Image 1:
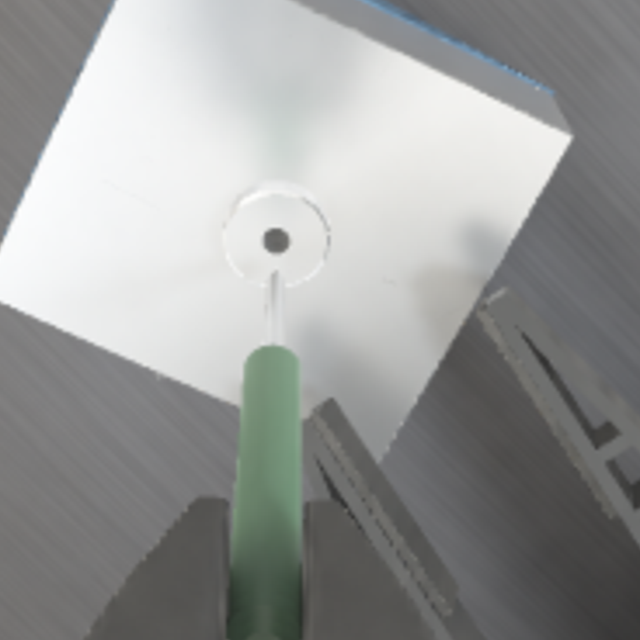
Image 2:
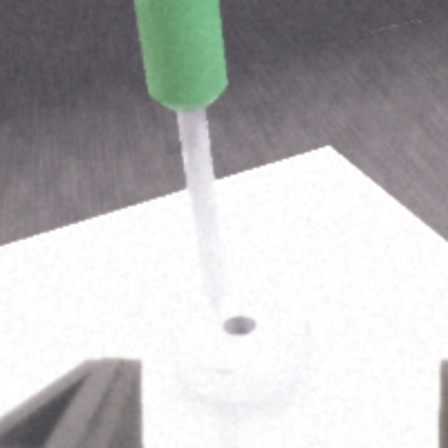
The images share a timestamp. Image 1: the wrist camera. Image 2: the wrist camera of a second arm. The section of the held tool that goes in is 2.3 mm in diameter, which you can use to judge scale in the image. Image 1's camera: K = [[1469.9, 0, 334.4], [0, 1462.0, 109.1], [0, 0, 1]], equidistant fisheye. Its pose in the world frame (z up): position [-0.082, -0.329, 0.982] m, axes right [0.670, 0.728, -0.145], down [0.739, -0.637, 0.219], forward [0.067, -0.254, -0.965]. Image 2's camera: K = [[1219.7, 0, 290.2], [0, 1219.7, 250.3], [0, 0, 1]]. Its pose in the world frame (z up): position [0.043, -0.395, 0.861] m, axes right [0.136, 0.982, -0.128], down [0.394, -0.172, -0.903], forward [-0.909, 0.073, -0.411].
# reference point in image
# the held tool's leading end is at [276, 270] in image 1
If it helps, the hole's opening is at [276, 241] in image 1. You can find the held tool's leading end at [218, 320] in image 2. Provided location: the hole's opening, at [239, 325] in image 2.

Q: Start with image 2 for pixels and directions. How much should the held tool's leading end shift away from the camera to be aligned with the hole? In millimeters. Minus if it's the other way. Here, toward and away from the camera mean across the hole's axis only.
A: +2.3

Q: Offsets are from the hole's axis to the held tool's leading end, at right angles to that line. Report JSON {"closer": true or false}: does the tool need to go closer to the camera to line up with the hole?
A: {"closer": false}

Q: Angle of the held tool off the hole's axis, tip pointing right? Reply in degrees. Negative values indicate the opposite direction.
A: +2

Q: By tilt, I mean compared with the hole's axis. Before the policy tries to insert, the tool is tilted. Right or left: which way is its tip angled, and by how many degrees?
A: Right, 2 degrees
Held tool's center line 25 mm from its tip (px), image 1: [272, 370]
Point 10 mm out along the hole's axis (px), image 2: [232, 239]
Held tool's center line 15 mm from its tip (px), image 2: [201, 187]
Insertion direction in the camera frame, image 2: [0.04, 0.83, 0.56]
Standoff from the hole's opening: 2.5 mm
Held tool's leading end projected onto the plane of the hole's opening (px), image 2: [220, 341]
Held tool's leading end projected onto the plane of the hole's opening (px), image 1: [276, 262]

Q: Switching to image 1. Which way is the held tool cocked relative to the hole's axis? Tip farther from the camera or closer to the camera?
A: Closer

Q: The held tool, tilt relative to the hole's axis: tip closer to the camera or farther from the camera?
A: Closer
